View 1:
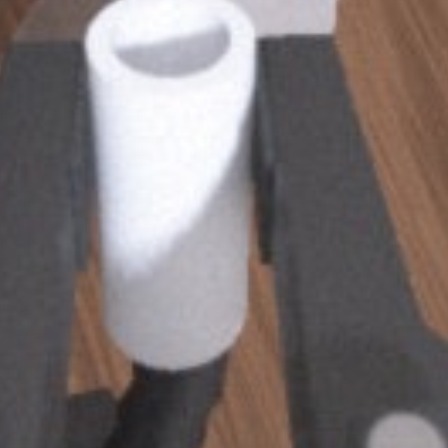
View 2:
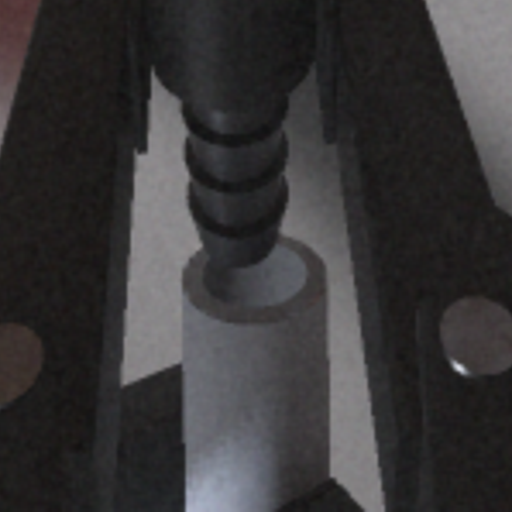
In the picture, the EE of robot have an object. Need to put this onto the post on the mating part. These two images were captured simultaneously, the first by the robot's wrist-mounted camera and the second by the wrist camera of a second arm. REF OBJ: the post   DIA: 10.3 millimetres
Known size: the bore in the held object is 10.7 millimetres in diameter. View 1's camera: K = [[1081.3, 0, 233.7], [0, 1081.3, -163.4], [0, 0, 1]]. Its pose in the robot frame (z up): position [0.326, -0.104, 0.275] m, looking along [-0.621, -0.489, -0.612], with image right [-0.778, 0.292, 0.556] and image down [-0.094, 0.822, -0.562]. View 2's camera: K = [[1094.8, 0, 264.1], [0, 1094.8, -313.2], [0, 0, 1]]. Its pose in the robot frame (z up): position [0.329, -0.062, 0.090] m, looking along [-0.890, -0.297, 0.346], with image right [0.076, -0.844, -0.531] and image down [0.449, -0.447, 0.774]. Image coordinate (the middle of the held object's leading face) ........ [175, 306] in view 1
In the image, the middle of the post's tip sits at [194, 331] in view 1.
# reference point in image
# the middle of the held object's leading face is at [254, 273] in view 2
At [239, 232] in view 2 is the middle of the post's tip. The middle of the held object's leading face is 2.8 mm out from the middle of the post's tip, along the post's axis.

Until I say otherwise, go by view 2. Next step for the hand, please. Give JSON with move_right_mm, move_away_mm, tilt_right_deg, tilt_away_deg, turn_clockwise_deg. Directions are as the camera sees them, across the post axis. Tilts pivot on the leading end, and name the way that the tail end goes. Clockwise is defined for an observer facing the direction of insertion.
{"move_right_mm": -1.4, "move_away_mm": 2.7, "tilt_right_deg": 1, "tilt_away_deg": 22, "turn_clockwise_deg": 0}
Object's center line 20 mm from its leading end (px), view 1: [173, 164]
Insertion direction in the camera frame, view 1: [-0.31, 0.92, 0.25]
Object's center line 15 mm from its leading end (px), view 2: [256, 411]
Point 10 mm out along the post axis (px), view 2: [241, 294]
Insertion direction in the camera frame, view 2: [-0.01, -0.89, -0.45]
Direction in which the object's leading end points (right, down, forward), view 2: [-0.02, -1.00, -0.09]
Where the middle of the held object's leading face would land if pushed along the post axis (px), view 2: [254, 255]
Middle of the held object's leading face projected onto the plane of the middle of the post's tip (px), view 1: [167, 327]
